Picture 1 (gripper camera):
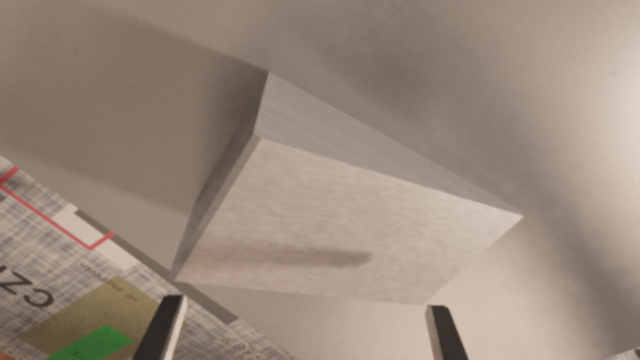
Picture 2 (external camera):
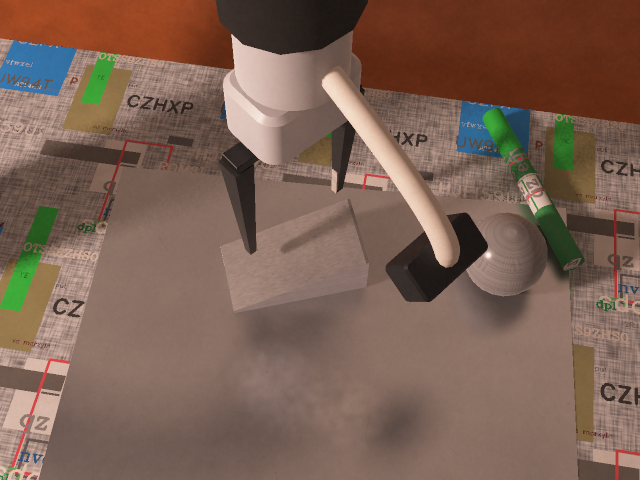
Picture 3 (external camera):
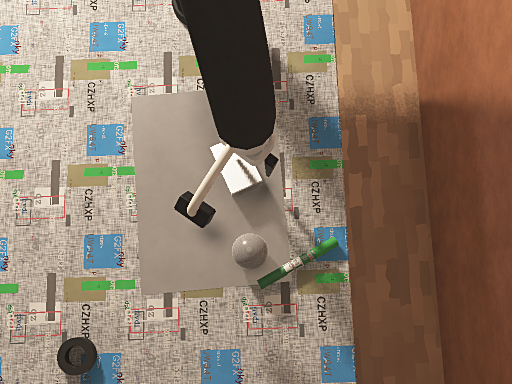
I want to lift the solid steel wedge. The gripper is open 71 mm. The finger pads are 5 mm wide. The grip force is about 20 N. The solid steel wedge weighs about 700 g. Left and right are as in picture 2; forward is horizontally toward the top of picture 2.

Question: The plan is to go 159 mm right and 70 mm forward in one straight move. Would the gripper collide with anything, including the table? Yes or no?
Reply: Yes
